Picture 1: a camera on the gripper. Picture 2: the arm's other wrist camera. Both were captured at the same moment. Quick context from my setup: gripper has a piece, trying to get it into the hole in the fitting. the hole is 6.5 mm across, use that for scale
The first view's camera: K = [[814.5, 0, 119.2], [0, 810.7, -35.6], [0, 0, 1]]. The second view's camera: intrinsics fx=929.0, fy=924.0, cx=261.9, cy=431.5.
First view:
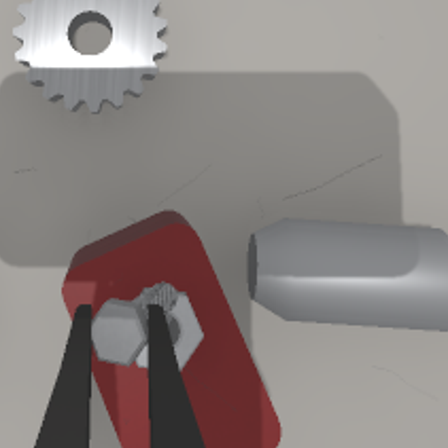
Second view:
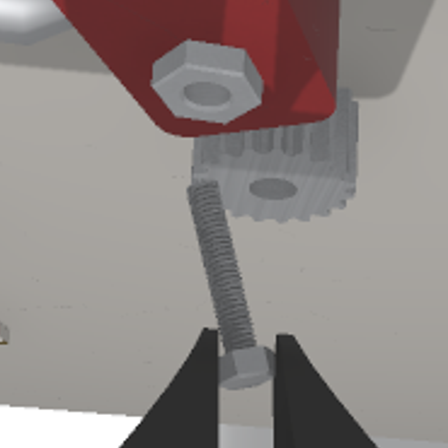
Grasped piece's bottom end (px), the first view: (164, 296)
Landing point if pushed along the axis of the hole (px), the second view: (206, 126)
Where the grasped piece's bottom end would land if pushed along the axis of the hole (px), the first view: (161, 286)
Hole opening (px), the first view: (162, 331)
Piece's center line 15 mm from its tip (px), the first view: (142, 313)
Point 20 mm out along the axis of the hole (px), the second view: (197, 232)
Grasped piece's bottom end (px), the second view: (202, 186)
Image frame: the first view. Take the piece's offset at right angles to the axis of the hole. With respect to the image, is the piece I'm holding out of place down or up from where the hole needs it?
up
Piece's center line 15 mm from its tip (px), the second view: (225, 282)
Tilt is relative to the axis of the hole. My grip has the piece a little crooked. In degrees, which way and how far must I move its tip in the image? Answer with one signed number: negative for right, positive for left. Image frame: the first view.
16.2°
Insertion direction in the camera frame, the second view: [0.05, -0.98, 0.19]
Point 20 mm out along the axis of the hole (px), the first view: (169, 360)
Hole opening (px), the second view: (206, 97)
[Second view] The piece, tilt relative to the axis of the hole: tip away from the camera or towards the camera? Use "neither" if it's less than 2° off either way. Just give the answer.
neither
